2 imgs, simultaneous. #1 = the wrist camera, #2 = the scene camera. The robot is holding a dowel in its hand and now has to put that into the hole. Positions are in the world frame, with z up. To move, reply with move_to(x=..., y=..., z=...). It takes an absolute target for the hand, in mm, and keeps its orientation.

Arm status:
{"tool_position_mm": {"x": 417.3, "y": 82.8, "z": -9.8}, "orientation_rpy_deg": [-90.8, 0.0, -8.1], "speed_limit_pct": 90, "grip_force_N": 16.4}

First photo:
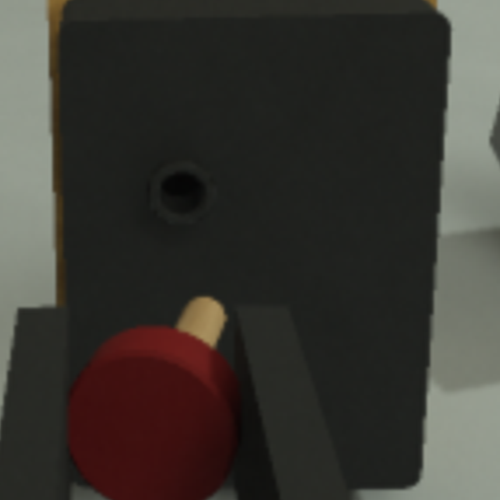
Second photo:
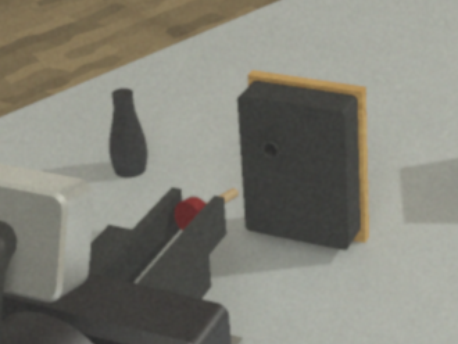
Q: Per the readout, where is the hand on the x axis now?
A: 417.3 mm
